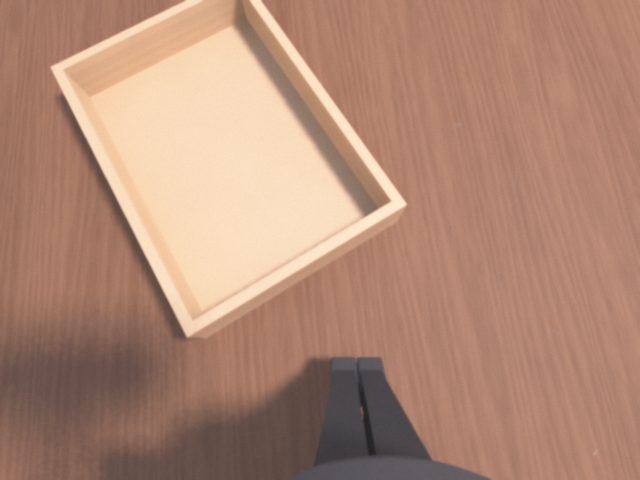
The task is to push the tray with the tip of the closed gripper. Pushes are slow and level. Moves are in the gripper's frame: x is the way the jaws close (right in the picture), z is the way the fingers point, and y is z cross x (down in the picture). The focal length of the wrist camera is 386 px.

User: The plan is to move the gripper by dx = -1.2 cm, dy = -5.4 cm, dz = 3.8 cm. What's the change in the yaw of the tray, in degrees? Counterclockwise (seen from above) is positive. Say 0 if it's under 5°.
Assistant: 11
